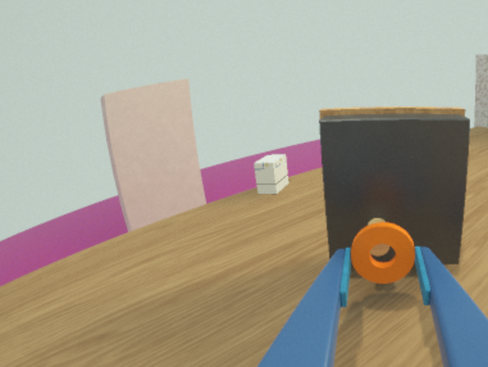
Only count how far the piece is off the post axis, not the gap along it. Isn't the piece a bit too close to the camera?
Yes
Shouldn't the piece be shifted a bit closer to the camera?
No
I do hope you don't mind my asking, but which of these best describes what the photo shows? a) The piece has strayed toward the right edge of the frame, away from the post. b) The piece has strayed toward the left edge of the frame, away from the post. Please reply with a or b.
a
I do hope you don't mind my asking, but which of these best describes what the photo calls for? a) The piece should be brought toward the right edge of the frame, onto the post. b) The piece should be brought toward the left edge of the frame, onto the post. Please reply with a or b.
b
